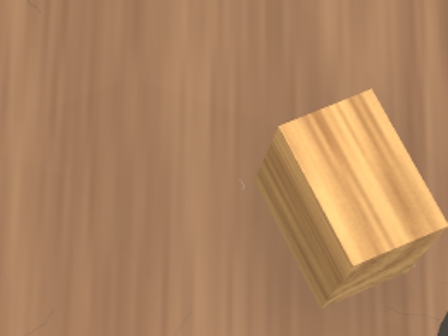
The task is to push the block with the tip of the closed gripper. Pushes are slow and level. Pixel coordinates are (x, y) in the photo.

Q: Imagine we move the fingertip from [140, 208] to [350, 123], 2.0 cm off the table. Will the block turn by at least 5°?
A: Yes
